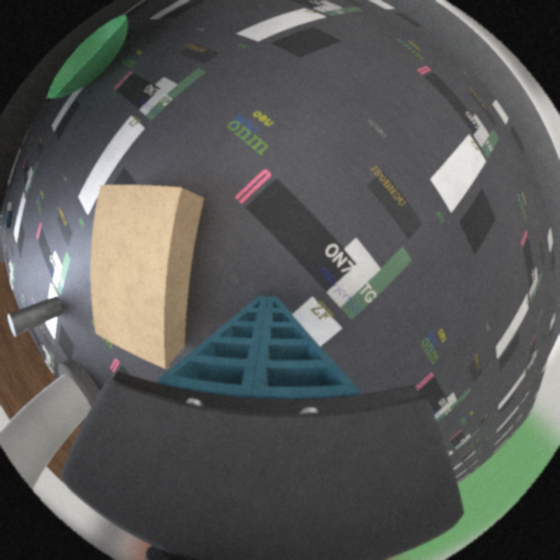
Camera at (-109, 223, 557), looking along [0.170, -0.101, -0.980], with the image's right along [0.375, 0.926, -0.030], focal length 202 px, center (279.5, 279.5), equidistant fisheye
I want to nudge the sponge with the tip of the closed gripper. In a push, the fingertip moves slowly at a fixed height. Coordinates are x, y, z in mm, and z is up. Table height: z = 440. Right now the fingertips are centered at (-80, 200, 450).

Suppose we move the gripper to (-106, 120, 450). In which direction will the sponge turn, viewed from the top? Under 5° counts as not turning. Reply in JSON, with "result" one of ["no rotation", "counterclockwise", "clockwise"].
{"result": "clockwise"}

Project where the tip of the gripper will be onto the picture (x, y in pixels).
(146, 308)

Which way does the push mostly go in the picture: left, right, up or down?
left

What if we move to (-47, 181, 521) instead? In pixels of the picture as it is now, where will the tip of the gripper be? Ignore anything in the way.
(239, 461)

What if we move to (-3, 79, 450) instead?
(181, 419)

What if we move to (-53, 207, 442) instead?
(296, 334)

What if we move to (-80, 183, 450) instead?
(241, 314)

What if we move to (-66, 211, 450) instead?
(295, 319)
